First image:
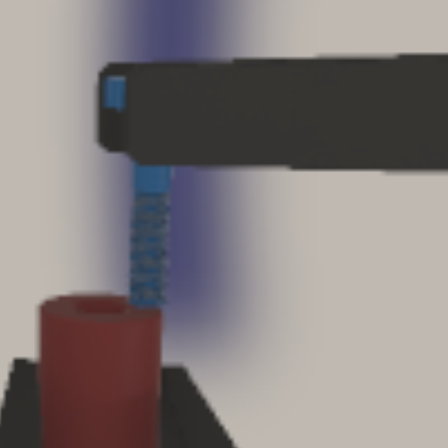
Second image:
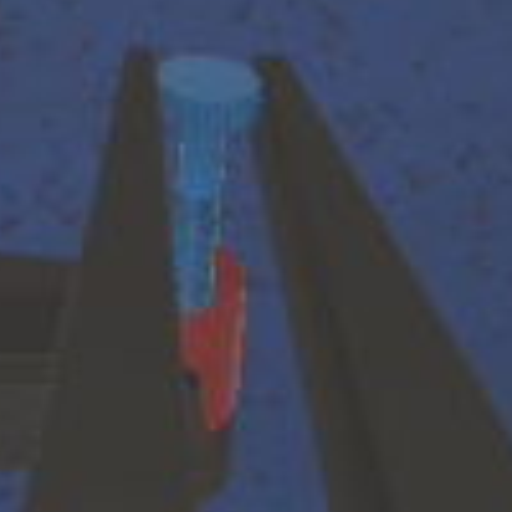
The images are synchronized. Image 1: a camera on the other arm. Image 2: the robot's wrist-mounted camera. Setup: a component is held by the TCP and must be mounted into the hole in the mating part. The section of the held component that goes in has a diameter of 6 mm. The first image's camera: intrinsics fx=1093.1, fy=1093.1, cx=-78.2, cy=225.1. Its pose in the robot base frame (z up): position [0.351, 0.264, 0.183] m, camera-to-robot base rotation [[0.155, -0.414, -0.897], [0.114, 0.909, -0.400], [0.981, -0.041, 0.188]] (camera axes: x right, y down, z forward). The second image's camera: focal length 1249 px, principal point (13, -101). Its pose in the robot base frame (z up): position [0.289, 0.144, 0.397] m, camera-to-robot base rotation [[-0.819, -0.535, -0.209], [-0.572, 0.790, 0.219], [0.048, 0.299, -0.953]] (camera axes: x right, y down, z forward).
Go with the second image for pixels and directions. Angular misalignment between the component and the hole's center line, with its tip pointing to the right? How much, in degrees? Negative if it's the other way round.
0
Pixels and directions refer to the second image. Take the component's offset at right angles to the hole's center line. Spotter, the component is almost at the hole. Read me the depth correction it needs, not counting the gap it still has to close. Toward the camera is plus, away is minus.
-7.4 mm
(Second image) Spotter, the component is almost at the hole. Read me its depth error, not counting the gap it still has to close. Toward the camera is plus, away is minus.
+7.4 mm
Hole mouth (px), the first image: (100, 306)
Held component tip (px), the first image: (147, 303)
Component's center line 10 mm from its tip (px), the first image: (149, 239)
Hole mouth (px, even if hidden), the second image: (182, 267)
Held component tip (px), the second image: (191, 297)
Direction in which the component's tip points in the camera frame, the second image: [-0.02, 0.95, 0.30]
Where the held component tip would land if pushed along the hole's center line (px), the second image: (191, 298)
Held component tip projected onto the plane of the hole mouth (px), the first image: (147, 304)
